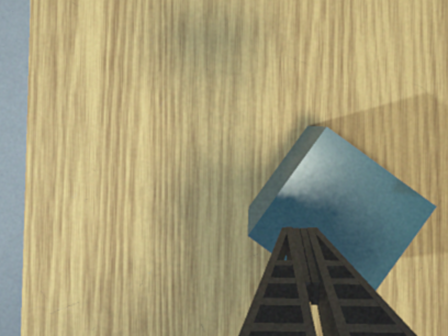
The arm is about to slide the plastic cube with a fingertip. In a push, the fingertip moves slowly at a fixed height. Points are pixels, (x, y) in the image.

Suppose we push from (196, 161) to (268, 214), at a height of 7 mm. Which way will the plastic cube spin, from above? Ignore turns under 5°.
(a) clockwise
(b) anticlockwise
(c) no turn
b
